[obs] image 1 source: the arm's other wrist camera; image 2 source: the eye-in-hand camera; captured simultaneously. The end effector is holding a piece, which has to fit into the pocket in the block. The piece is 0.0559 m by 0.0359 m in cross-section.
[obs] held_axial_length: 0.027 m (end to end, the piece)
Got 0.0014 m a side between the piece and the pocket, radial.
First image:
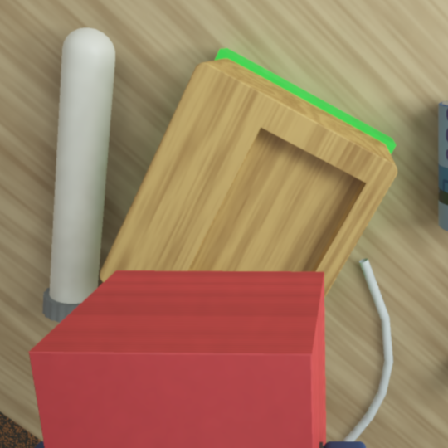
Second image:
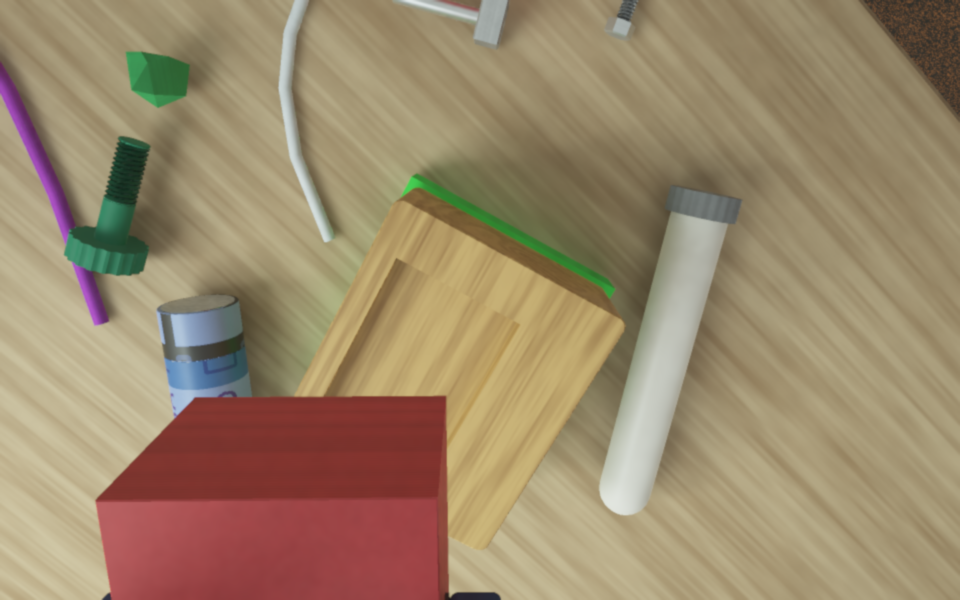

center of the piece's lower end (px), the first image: [229, 411]
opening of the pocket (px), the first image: [273, 231]
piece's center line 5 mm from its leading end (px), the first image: [222, 429]
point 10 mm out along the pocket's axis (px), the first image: [270, 241]
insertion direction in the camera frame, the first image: [-0.02, -0.28, 0.96]
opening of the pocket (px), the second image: [410, 379]
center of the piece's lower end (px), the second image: [332, 564]
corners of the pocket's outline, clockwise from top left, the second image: [396, 257], [520, 324], [422, 490], [304, 431]
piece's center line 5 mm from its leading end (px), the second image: [325, 585]
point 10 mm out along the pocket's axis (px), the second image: [405, 393]
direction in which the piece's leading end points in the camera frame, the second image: [-0.02, -0.26, 0.96]
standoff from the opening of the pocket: 89.4 mm
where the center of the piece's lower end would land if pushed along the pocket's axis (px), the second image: [406, 365]
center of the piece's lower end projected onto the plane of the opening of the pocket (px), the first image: [276, 242]

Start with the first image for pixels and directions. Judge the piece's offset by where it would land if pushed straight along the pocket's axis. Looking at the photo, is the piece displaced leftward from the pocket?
No

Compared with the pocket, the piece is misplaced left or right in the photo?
Right

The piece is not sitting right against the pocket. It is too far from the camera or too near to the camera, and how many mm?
Too far from the camera, by 3.7 mm.

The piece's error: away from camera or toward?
Away from the camera.

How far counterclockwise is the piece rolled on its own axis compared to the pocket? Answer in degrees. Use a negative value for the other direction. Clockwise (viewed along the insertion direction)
29

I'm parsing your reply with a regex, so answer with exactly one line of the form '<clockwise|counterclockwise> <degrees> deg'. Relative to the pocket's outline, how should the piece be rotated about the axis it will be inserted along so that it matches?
clockwise 29 deg

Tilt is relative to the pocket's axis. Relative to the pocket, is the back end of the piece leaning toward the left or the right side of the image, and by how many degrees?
Toward the left side, 2 degrees

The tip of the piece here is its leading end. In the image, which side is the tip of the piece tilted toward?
Right

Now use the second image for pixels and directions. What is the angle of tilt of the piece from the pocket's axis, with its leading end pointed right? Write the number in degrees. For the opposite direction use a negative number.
-2

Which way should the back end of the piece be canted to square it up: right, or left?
It should be canted left.
